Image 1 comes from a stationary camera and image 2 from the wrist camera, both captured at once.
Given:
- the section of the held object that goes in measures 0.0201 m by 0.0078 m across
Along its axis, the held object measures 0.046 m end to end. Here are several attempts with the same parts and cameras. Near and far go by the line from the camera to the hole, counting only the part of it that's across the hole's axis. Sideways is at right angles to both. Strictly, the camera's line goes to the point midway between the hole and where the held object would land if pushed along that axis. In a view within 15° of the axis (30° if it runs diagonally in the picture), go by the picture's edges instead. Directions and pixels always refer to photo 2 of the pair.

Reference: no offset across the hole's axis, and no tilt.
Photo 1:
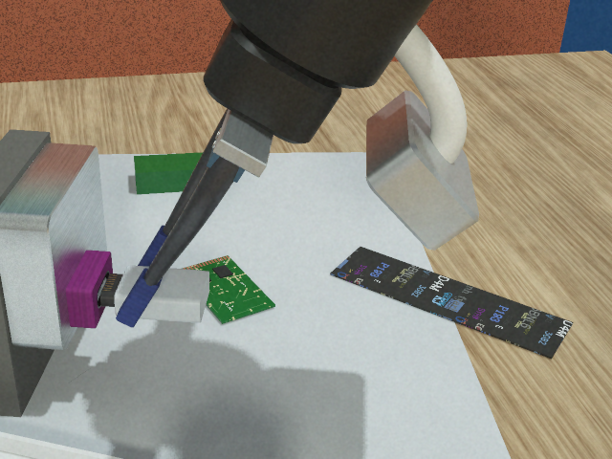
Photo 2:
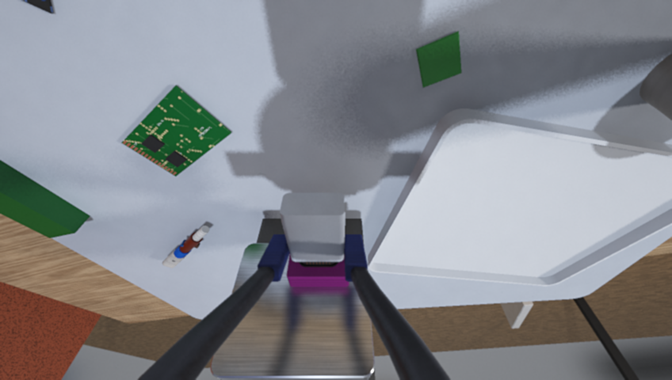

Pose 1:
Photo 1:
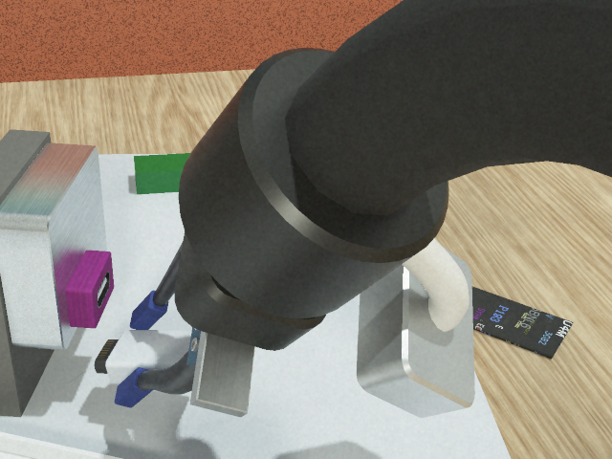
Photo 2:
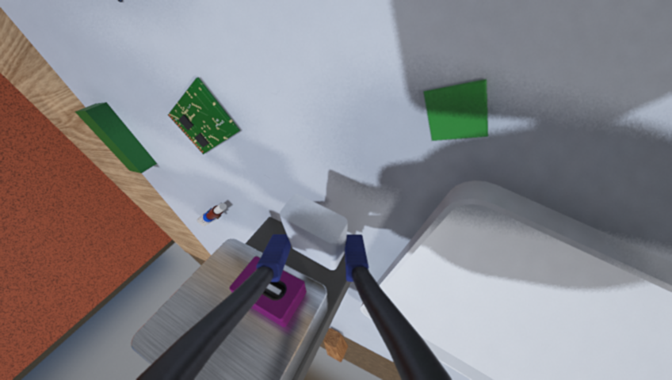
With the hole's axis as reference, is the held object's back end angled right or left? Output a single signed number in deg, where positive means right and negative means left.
-3

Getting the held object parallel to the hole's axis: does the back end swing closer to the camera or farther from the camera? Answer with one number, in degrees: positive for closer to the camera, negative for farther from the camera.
-11
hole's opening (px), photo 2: [267, 284]

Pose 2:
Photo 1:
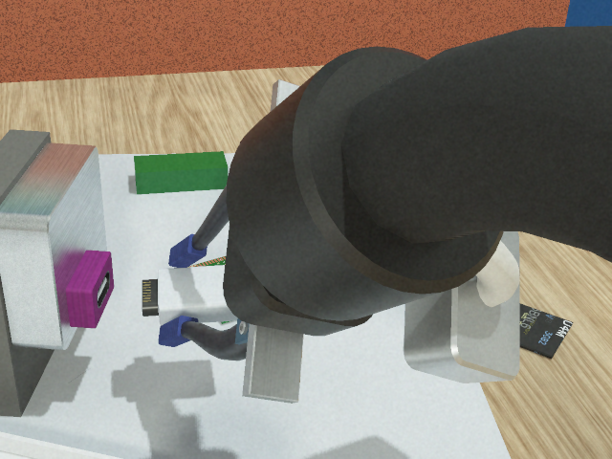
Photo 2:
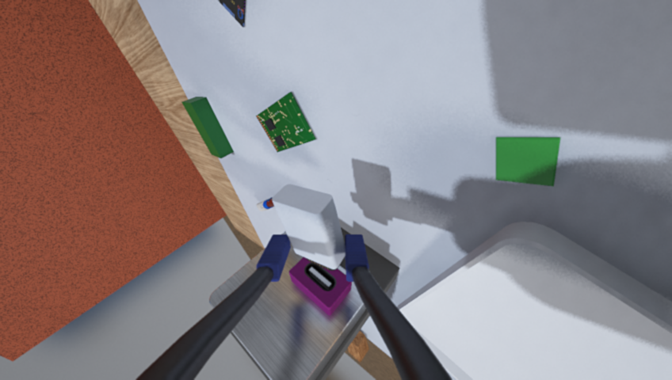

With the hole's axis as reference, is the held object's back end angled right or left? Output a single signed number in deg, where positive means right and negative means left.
-9

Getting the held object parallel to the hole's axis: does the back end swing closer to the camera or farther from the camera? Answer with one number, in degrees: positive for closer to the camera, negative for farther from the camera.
+8
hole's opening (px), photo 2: [319, 276]

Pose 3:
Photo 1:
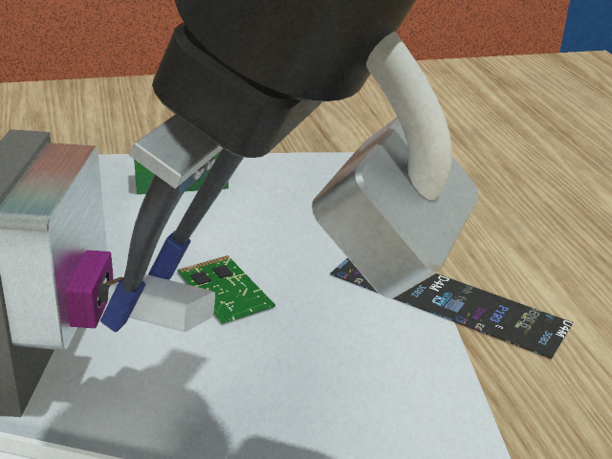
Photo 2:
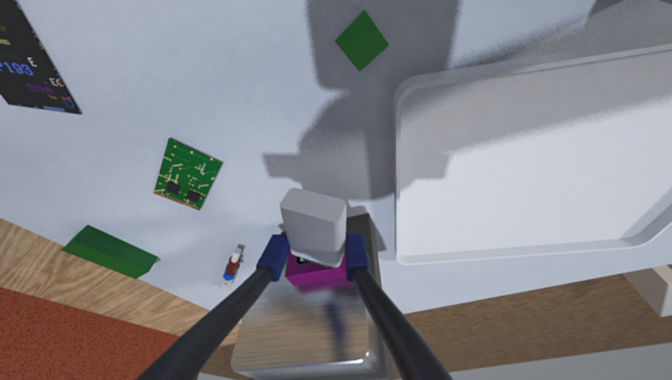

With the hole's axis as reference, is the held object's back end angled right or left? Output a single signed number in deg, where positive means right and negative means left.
+14

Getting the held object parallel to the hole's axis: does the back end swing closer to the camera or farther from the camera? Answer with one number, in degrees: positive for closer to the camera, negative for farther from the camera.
-14
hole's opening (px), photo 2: [312, 256]
